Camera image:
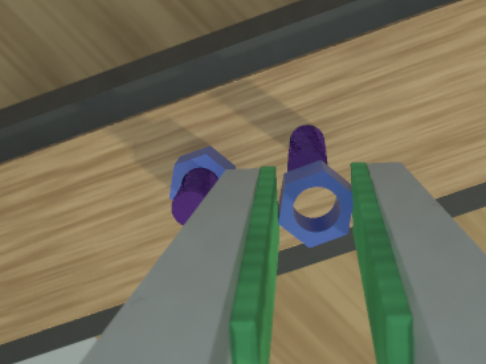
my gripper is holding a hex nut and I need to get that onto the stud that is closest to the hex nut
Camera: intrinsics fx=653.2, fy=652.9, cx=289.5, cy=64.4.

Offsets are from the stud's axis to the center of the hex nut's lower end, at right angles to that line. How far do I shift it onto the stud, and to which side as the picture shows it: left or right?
0.7 mm to the left
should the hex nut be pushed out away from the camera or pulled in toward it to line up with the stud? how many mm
pulled in toward the camera, 3.4 mm
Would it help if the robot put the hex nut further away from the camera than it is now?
No
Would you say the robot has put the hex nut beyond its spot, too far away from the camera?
Yes
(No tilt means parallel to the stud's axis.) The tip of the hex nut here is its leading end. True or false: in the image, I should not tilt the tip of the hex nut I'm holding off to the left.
True
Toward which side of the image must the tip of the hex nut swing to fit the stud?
Right
